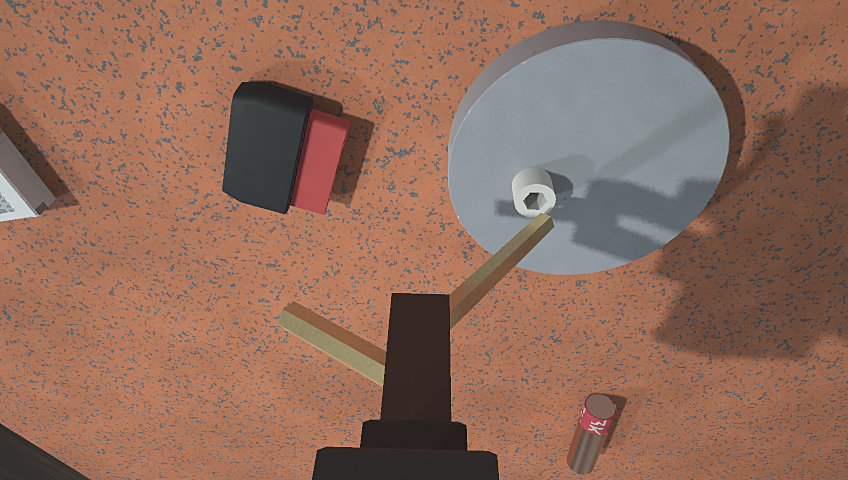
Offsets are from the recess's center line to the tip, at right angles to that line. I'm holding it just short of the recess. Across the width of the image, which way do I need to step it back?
To the left.

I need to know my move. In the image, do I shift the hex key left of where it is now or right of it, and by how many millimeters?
Left of it, 1.4 mm

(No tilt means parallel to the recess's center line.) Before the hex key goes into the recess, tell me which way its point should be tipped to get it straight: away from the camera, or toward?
Toward

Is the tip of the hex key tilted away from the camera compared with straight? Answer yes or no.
yes

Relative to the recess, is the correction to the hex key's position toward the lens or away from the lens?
Toward the lens

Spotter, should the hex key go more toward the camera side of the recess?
Yes

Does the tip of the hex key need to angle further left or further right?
Further left
